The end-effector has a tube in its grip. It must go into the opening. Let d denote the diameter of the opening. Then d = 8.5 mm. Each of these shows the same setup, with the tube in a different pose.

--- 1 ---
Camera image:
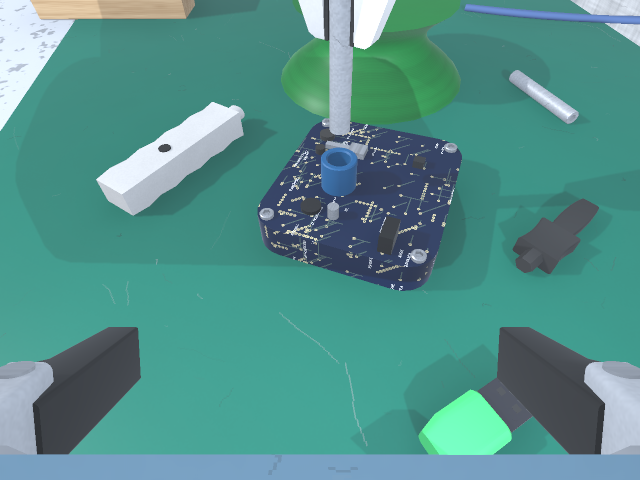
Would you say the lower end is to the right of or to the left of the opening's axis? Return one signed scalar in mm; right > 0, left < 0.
0.0
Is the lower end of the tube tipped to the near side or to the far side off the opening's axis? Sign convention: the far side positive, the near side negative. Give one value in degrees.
0
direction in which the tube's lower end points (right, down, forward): [0.02, 0.66, 0.75]
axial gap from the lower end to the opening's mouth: 12.0 mm

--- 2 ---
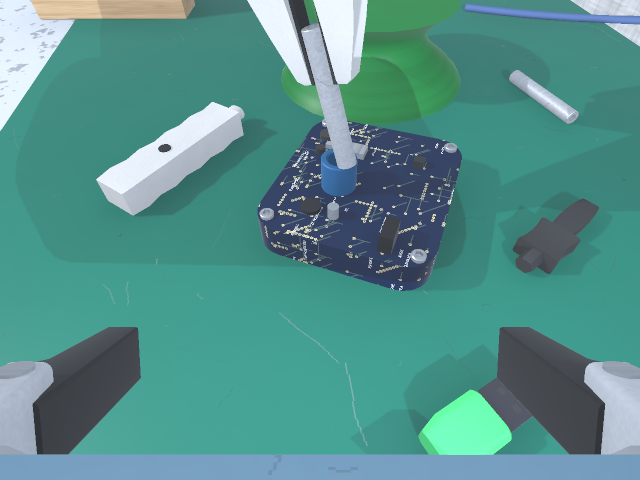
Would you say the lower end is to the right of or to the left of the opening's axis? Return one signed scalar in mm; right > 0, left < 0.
2.9
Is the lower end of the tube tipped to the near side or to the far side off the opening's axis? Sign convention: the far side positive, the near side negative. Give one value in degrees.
-8
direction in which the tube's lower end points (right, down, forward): [0.26, 0.74, 0.62]
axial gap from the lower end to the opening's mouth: 1.1 mm

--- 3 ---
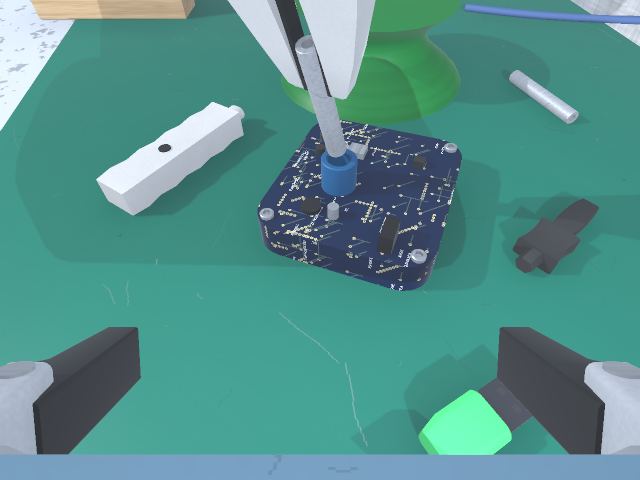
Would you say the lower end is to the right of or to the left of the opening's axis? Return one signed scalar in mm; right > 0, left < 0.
-0.9
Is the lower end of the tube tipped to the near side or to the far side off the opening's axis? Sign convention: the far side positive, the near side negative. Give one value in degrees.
17
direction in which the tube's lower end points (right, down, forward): [0.21, 0.41, 0.89]
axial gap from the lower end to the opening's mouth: 2.6 mm

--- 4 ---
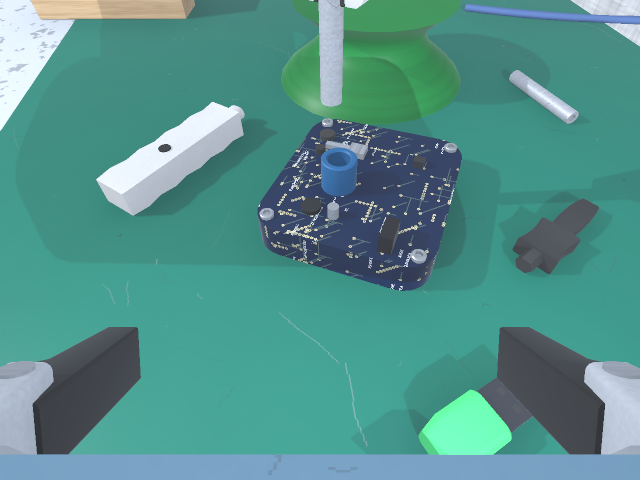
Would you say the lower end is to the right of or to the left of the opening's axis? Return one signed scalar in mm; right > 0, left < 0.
-2.8
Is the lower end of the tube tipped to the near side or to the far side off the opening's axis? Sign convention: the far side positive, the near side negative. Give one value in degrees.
0
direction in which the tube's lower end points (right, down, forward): [0.02, 0.66, 0.75]
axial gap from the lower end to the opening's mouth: 21.6 mm

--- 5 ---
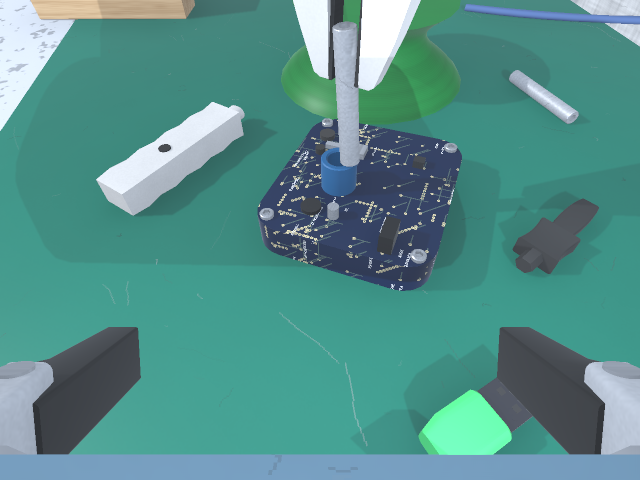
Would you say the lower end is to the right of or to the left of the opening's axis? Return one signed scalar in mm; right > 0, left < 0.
3.8
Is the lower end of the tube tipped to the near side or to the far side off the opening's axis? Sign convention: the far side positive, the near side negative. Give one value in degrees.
-2
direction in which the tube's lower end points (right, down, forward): [0.09, 0.69, 0.72]
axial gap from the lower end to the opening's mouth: 0.4 mm
